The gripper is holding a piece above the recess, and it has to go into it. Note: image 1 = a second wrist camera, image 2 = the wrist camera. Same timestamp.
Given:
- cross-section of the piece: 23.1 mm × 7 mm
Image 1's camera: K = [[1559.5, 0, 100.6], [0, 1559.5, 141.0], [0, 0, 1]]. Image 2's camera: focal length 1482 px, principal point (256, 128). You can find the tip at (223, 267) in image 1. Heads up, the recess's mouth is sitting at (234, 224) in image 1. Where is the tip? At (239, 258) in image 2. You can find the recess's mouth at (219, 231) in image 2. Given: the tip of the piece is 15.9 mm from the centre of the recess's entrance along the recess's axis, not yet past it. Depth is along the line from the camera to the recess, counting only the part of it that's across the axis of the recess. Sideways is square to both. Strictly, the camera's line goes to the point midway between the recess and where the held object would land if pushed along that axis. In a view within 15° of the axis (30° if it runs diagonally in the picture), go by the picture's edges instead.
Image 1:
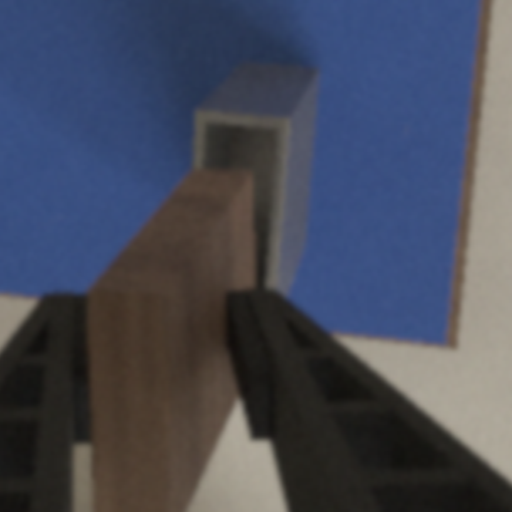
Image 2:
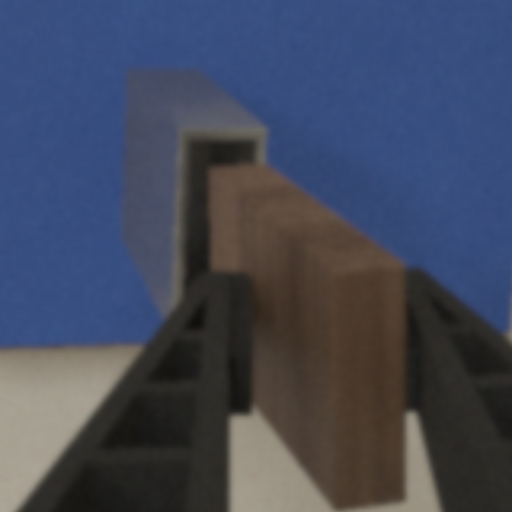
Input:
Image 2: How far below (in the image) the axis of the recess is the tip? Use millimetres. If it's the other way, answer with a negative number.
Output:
-1.2

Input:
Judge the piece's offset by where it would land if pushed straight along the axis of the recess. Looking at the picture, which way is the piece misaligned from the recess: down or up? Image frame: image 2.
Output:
Up

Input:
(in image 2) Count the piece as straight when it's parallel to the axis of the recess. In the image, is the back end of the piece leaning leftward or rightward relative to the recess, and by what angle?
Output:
Rightward, 2°

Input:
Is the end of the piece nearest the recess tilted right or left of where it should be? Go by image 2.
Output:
left

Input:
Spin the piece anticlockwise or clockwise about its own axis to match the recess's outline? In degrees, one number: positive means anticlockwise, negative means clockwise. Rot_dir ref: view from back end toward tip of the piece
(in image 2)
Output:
-4

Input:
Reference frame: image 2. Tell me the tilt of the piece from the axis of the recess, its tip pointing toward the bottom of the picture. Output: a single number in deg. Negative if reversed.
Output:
2
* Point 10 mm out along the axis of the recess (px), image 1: (223, 243)
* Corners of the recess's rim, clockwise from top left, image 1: (205, 121), (278, 128), (263, 324), (192, 316)
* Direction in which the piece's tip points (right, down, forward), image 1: [0.25, -0.21, 0.94]
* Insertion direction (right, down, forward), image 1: [0.21, -0.18, 0.96]
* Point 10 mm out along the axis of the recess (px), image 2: (235, 253)
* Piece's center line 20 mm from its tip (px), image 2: (287, 306)
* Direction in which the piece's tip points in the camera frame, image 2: [-0.27, -0.17, 0.95]
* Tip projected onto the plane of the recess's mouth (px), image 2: (212, 223)
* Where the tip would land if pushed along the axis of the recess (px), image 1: (241, 234)
